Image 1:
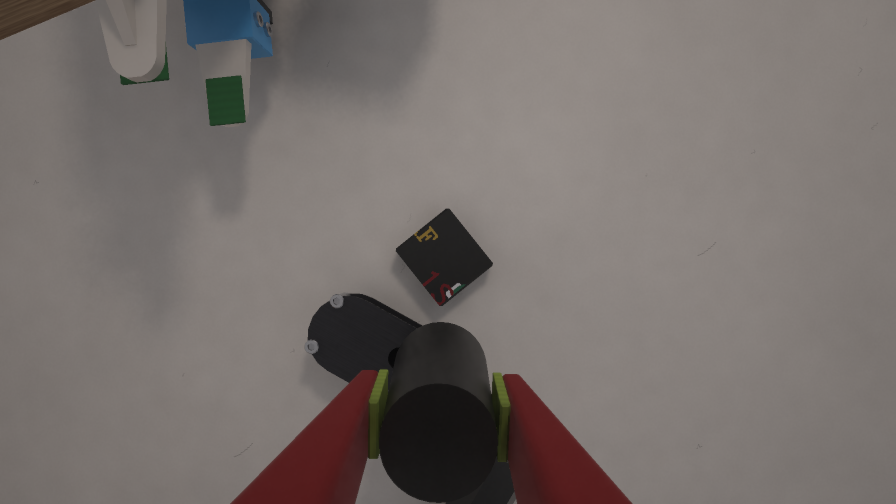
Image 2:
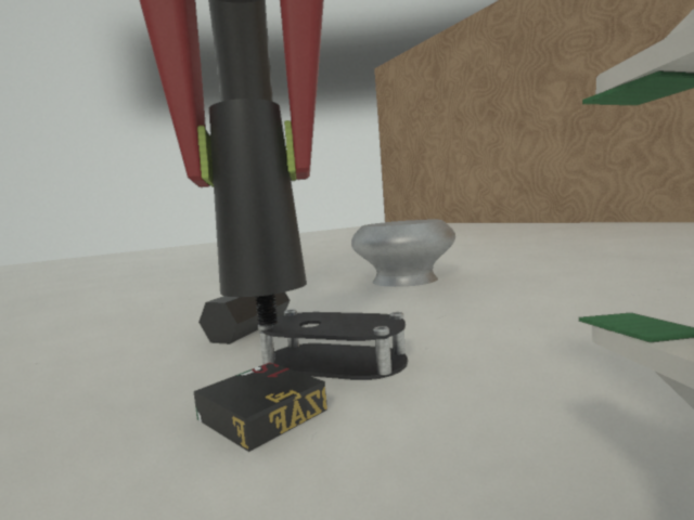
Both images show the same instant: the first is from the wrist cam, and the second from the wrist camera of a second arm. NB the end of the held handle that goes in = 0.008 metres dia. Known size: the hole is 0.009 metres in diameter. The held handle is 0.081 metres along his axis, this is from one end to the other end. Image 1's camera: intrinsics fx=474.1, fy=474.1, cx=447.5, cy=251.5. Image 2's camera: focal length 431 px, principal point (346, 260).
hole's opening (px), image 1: (399, 358)
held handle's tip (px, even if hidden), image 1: (440, 359)
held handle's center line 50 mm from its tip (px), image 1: (439, 398)
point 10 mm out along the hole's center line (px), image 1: (396, 364)
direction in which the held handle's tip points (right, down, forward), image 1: [-0.01, 0.01, 1.00]
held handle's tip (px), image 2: (268, 323)
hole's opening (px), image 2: (310, 323)
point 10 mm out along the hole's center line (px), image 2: (307, 298)
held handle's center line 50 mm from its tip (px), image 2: (254, 194)
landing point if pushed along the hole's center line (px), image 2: (268, 328)
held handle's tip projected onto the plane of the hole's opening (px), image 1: (440, 358)
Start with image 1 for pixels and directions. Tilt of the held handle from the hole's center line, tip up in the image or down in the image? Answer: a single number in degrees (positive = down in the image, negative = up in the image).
-1
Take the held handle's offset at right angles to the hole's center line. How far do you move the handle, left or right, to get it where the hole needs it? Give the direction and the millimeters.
16 mm left
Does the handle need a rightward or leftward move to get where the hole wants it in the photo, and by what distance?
Leftward, 16 mm
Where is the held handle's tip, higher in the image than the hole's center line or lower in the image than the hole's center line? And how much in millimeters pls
0 mm
